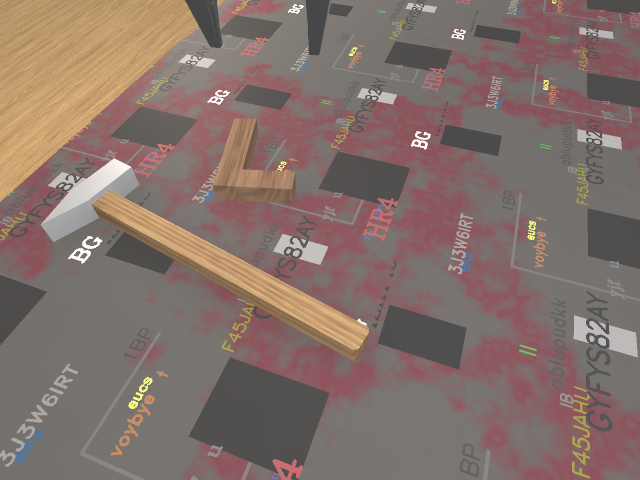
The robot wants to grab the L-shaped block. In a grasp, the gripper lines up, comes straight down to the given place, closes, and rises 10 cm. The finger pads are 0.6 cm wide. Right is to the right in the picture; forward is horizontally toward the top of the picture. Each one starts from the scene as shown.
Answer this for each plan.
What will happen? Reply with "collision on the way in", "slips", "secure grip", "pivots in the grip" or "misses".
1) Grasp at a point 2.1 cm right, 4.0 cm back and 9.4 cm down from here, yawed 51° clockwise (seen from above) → slips
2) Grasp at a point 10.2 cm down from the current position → collision on the way in
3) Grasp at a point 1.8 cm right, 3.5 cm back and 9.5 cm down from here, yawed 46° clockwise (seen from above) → slips
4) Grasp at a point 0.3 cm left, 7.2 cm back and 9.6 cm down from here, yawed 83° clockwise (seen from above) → collision on the way in
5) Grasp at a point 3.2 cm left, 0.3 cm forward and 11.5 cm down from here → collision on the way in
